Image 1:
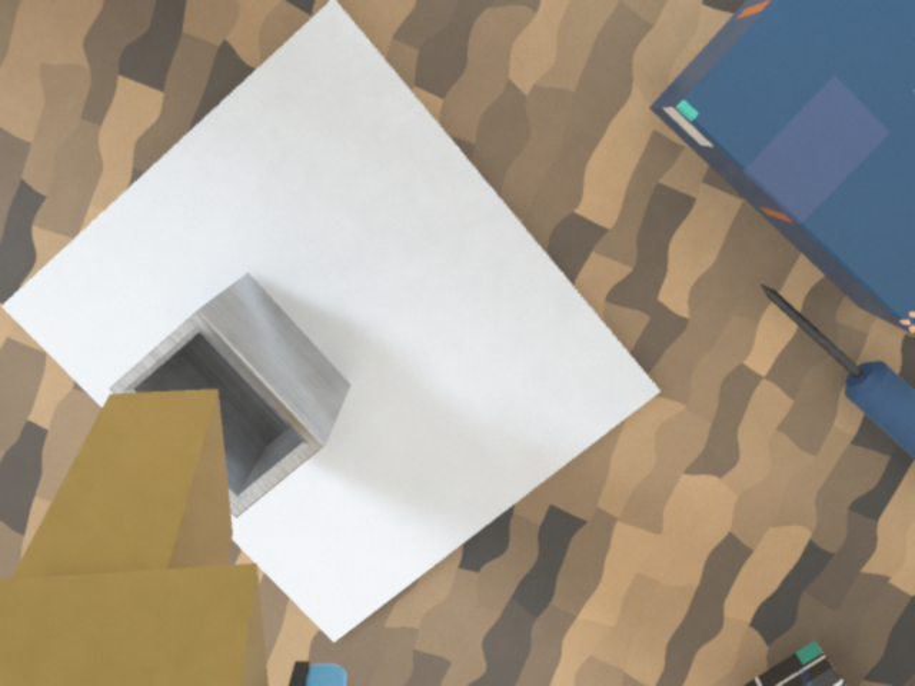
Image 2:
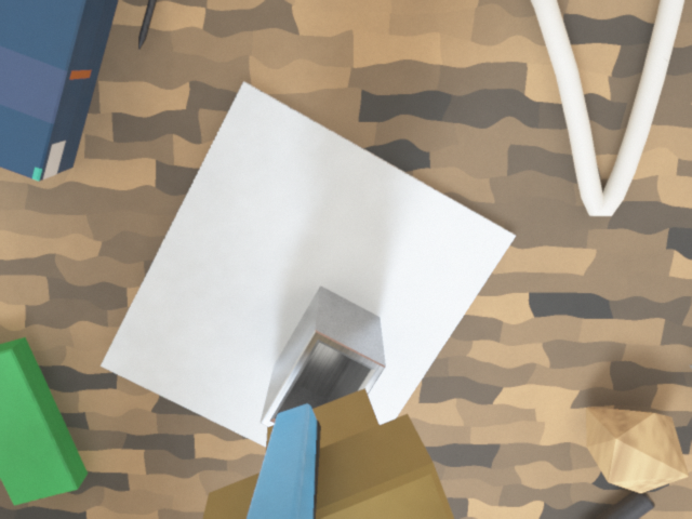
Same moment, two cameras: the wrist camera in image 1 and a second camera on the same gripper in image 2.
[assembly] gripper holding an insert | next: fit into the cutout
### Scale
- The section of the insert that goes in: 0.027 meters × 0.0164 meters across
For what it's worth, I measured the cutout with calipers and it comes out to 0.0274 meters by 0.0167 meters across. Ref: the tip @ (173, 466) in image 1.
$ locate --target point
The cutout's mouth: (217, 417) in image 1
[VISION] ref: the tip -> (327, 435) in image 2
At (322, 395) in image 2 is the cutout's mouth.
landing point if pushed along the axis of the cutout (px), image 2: (329, 399)
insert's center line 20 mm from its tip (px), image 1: (149, 540)
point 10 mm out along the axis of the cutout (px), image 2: (320, 413)
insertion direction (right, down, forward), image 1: [0.01, -0.24, 0.97]
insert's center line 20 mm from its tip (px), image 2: (333, 469)

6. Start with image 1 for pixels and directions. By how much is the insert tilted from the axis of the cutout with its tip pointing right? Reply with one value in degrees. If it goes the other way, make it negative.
-7

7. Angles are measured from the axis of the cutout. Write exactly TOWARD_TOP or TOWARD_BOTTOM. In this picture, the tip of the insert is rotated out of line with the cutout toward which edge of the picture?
TOWARD_TOP

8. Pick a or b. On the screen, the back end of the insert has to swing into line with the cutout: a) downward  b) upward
b
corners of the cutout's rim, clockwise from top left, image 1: (131, 391), (197, 332), (302, 444), (236, 498)

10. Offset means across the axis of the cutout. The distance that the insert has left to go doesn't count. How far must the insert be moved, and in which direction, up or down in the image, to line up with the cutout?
1.6 mm up

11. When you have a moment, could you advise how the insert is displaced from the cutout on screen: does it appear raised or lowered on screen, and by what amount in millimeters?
Lowered, 1.6 mm
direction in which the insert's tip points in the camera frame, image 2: [-0.09, -0.11, 0.99]

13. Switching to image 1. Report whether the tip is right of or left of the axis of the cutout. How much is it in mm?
2.0 mm left

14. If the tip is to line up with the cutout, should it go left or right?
right
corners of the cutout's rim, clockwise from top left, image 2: (319, 343), (371, 370), (324, 445), (273, 419)
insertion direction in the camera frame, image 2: [0.01, -0.28, 0.96]
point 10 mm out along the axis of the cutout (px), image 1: (201, 437)
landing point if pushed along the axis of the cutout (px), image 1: (207, 426)

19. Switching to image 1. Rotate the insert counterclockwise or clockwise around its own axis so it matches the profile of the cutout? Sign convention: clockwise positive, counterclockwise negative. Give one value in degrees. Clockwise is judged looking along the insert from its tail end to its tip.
-40

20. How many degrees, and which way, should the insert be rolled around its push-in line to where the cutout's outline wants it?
40° counterclockwise.

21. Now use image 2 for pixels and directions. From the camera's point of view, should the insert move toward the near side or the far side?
Toward the near side.
